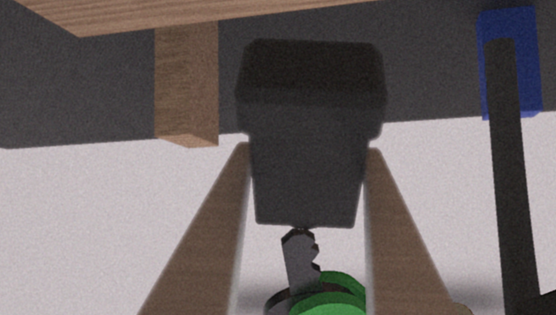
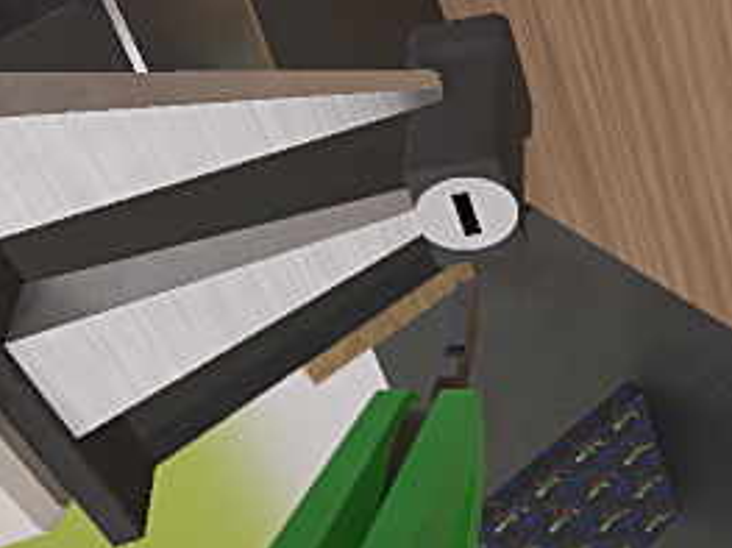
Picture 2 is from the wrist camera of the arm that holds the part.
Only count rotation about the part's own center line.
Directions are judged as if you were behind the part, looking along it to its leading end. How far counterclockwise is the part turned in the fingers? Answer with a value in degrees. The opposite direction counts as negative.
0
